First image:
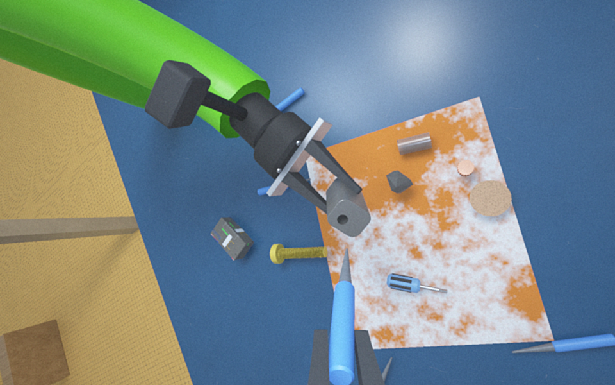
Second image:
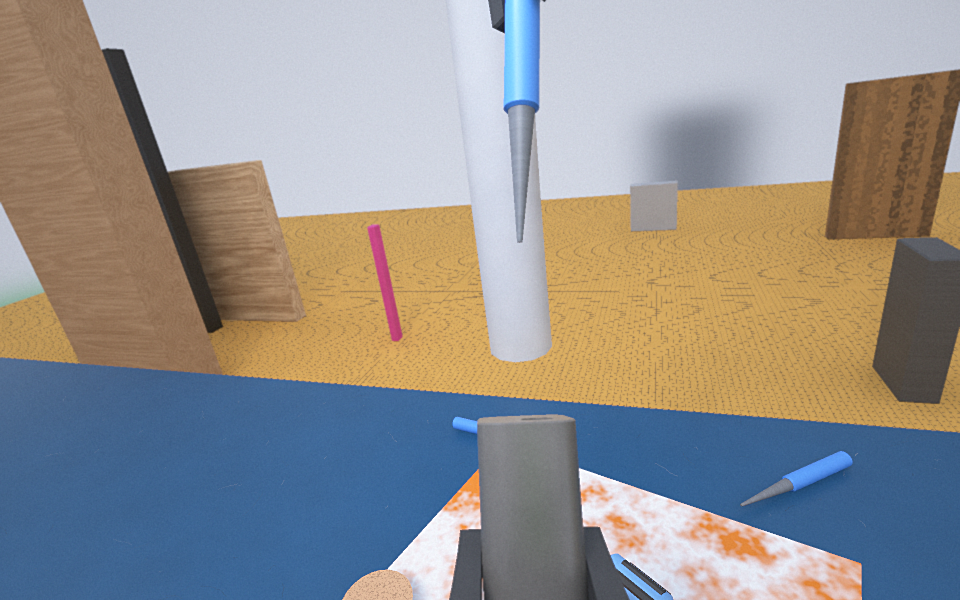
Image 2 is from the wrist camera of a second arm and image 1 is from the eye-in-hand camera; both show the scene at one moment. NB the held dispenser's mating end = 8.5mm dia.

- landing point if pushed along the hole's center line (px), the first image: (341, 216)
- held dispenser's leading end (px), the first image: (346, 249)
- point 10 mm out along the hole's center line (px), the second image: (534, 384)
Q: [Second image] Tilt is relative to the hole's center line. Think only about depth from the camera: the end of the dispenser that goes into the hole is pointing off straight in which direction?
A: Away from the camera
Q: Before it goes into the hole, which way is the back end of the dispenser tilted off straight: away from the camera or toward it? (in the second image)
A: The back end is tilted 5° toward the camera.
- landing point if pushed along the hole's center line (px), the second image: (530, 419)
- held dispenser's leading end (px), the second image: (519, 242)
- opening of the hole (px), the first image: (342, 219)
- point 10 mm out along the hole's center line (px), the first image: (343, 225)
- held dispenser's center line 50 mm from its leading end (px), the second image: (521, 86)
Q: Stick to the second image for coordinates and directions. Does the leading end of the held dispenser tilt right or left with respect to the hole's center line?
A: left
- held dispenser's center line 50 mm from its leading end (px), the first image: (344, 298)
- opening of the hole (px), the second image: (536, 418)
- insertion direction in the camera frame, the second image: [0.04, 0.98, -0.18]
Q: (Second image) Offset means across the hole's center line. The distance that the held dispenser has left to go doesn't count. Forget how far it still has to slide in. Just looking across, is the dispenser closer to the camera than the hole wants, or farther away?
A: closer
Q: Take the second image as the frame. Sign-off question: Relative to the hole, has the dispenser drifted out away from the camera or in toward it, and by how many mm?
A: In toward the camera, 3 mm
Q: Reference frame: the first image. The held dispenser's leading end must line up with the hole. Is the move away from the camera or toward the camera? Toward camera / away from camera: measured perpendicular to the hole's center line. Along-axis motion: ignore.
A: away
